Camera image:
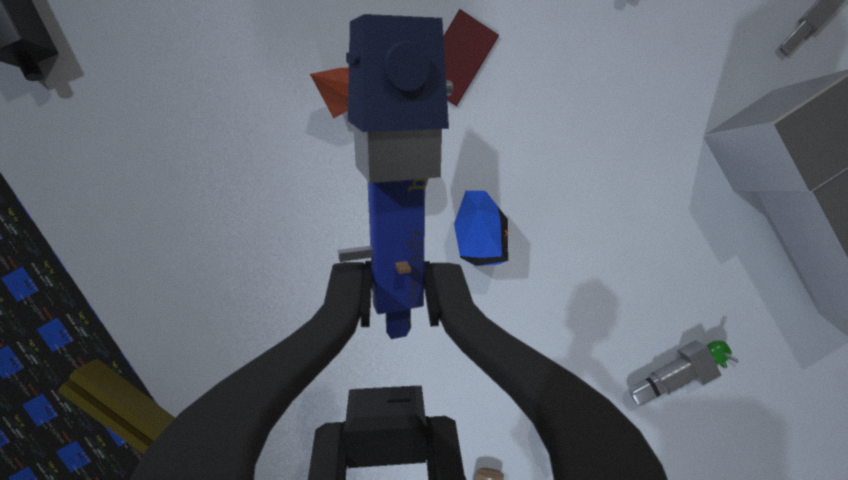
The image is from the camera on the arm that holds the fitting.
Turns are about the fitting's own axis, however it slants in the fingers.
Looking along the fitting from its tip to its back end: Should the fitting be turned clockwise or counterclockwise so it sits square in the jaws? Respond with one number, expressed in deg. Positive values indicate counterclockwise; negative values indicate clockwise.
14
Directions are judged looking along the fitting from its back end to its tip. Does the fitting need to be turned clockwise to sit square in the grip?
yes
